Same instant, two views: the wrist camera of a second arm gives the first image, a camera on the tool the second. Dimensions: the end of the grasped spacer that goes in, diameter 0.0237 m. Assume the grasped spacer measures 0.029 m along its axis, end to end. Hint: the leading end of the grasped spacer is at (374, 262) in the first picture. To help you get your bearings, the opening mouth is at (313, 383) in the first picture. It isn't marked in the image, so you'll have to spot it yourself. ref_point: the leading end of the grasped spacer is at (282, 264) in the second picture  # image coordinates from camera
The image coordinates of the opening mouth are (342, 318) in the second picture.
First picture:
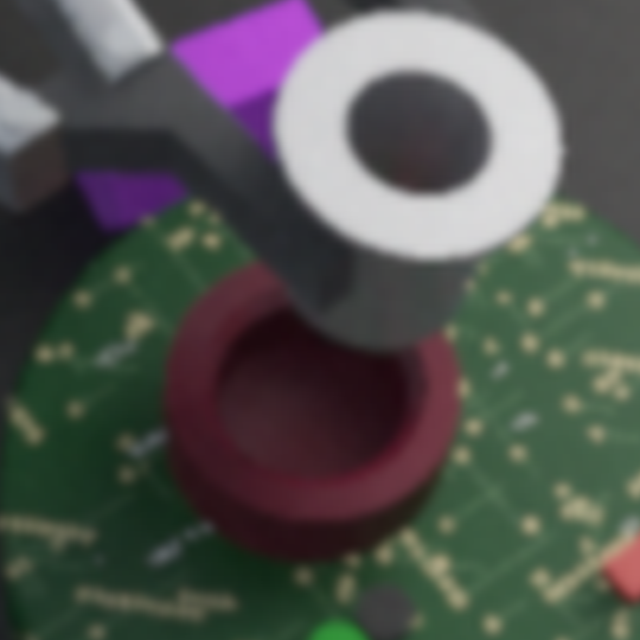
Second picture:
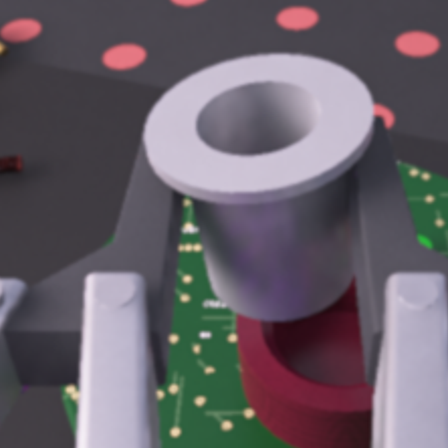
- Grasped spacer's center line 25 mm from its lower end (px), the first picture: (412, 152)
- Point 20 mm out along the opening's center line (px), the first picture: (324, 308)
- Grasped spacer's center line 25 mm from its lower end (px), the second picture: (261, 140)
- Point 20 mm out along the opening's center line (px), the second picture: (343, 239)
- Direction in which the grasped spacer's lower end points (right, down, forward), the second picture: [0.13, 0.76, 0.63]
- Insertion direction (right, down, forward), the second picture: [0.05, 0.75, 0.66]
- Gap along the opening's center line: 17 mm
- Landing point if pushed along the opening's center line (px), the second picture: (285, 331)
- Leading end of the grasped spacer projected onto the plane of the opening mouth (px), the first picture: (363, 327)
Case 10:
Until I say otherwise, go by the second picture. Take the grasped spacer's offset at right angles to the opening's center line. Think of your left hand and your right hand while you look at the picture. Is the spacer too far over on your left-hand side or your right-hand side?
It's too far over on the left-hand side.
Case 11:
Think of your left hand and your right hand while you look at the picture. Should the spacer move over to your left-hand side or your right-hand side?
It should move over to the right-hand side.
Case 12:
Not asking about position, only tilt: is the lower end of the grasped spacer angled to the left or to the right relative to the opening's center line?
Right
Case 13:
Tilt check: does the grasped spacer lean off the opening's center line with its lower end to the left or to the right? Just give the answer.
Right
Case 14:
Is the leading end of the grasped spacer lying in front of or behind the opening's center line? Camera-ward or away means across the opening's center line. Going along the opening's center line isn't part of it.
In front
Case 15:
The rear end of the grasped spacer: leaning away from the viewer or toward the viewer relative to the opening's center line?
Away
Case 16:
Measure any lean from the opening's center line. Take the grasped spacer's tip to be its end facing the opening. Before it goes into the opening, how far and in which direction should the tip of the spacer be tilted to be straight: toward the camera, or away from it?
1.8° away from the camera
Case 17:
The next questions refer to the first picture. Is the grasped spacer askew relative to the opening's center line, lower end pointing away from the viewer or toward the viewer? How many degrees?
Toward, 2.2°
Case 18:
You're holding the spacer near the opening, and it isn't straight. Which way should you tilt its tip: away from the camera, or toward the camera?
away
